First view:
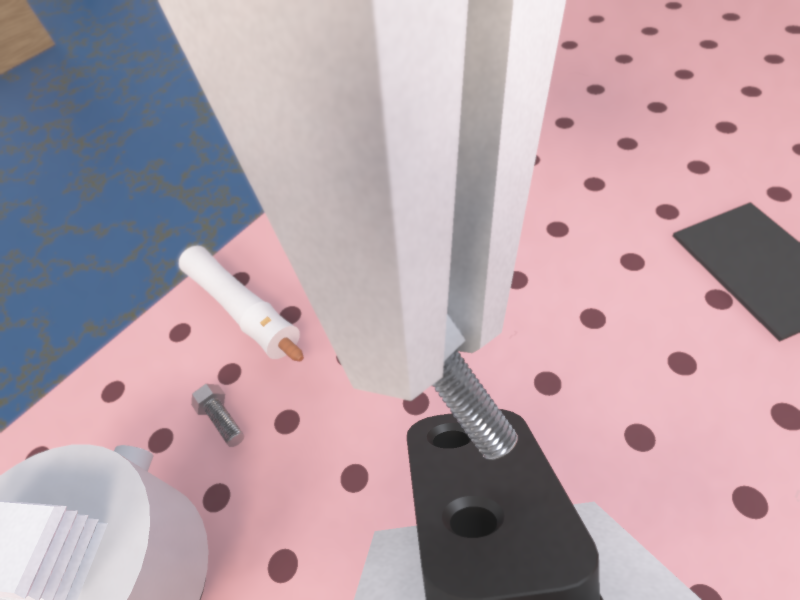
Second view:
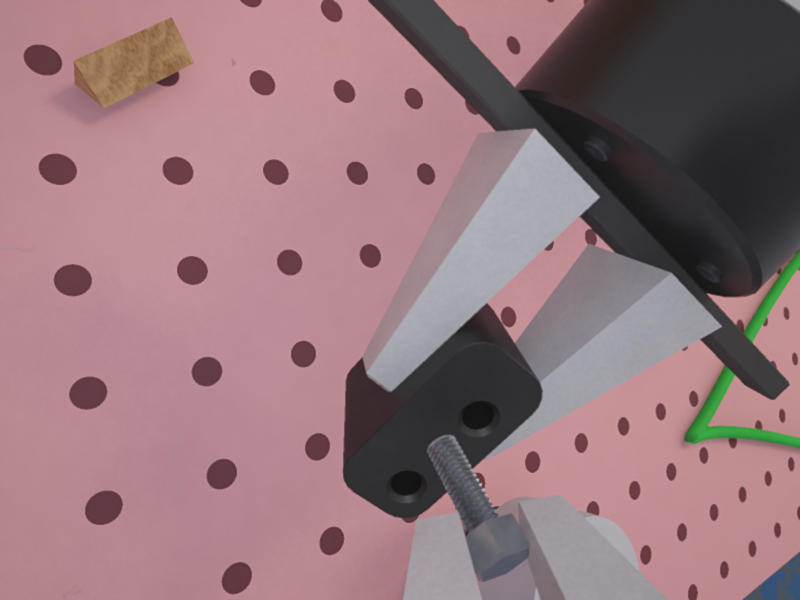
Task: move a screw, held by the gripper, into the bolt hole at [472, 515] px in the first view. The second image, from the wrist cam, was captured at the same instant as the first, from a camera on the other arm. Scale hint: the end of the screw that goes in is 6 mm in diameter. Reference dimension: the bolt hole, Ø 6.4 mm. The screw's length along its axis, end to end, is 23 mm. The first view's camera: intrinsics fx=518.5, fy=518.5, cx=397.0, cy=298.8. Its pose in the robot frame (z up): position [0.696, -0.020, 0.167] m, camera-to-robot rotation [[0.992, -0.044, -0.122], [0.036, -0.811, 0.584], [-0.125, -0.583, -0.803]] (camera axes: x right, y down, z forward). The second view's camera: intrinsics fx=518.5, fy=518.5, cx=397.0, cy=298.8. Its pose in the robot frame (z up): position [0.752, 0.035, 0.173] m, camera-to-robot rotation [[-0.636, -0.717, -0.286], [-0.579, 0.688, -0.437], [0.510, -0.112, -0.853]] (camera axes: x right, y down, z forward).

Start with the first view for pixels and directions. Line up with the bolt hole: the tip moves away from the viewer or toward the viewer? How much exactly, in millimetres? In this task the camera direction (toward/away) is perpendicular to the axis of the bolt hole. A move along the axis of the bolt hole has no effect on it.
7.1 mm toward
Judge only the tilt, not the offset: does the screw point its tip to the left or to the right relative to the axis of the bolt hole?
Right
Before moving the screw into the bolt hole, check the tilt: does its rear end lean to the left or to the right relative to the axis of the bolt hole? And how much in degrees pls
28° left
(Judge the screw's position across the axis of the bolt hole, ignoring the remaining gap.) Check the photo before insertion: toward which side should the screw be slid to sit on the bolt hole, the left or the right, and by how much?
The left, 4.7 mm
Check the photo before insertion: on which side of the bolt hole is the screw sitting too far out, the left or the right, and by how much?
The right, 4.7 mm
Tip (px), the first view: (500, 445)
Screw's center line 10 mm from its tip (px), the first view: (463, 393)
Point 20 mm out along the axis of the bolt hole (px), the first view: (459, 381)
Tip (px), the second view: (440, 444)
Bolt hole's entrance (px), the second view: (479, 419)
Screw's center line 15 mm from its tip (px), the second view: (480, 519)
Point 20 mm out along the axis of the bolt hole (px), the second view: (506, 491)
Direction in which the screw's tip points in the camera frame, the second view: [-0.38, -0.64, 0.67]
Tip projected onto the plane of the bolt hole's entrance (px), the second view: (436, 424)
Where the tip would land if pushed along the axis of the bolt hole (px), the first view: (503, 482)
